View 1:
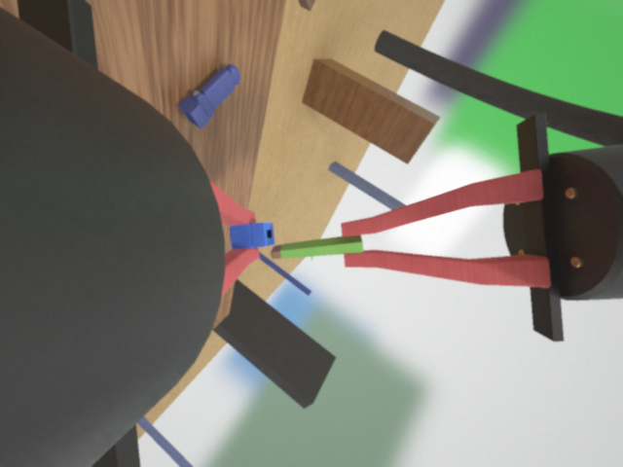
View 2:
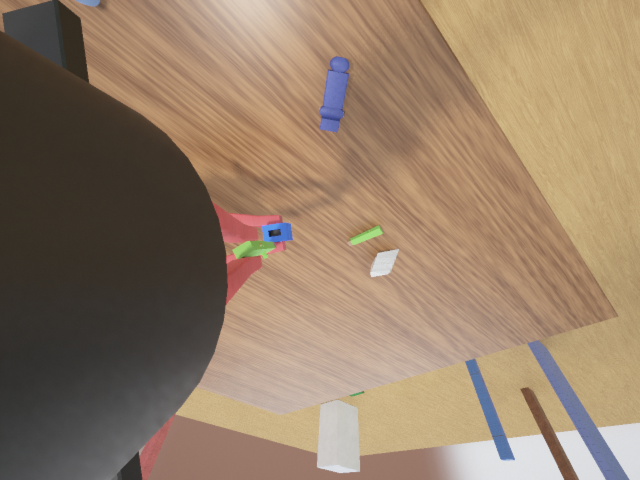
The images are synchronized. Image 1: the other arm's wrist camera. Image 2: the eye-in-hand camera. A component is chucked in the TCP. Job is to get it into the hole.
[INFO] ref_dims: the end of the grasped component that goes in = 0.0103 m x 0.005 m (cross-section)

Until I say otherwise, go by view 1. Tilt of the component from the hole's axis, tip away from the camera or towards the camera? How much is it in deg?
0°
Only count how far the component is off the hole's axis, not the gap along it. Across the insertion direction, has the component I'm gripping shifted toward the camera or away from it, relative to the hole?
It has shifted toward the camera.
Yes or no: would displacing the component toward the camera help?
No
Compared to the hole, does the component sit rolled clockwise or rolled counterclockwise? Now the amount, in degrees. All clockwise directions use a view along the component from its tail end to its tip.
Counterclockwise, 22°
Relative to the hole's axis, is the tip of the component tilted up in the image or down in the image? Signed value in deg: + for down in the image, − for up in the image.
+1
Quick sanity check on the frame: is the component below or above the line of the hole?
Below
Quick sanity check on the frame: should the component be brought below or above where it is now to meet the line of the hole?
Above
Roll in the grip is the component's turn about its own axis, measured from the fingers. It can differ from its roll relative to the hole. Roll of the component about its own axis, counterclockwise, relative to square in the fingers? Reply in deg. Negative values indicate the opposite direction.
+22
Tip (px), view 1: [272, 252]
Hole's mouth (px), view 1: [269, 234]
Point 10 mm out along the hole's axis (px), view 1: [283, 232]
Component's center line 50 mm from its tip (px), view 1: [348, 244]
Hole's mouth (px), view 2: [274, 232]
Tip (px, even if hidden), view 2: [271, 247]
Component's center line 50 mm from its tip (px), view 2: [248, 249]
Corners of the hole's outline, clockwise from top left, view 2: [268, 230], [280, 228], [281, 235], [268, 237]
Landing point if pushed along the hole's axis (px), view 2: [271, 247]
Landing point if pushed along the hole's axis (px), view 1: [269, 252]
